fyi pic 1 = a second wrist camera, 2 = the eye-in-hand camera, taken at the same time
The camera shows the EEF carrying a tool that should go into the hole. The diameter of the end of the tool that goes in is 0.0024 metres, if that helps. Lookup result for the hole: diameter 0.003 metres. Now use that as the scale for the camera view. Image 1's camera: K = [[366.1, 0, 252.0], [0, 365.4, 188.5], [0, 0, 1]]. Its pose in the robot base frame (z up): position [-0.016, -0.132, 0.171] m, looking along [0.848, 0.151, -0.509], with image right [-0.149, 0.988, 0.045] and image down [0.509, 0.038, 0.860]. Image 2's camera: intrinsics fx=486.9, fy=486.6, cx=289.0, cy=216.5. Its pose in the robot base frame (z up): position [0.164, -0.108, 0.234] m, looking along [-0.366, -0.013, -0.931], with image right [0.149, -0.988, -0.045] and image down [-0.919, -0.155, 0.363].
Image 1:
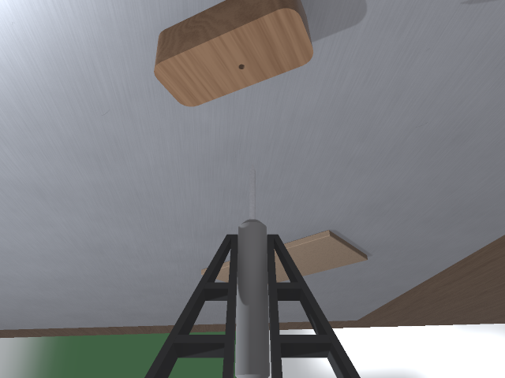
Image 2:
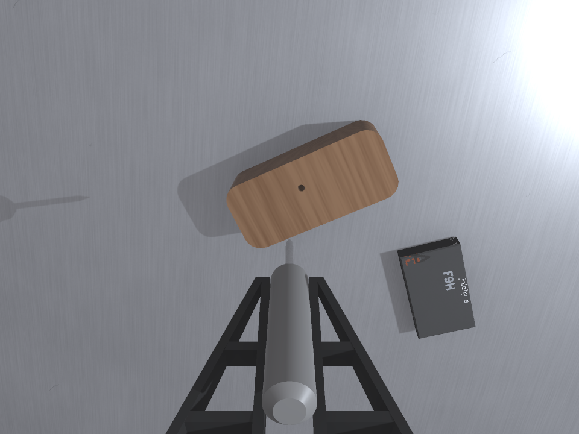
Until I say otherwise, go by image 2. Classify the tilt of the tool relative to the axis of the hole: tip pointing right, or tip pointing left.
Left
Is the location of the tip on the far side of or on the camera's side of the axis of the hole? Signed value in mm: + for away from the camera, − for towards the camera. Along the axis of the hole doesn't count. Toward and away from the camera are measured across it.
-0.1
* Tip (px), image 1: [252, 163]
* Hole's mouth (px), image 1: [241, 66]
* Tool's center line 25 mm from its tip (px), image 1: [252, 222]
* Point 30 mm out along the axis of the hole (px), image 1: [243, 115]
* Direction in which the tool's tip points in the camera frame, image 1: [0.00, -0.86, 0.51]
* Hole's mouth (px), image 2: [301, 188]
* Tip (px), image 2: [289, 239]
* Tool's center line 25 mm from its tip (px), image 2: [289, 276]
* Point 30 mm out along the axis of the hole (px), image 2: [299, 213]
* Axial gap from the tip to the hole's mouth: 54.5 mm
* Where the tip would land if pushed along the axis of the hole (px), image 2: [295, 187]
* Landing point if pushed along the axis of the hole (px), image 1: [247, 67]
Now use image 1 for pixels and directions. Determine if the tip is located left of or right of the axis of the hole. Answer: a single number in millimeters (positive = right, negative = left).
2.5
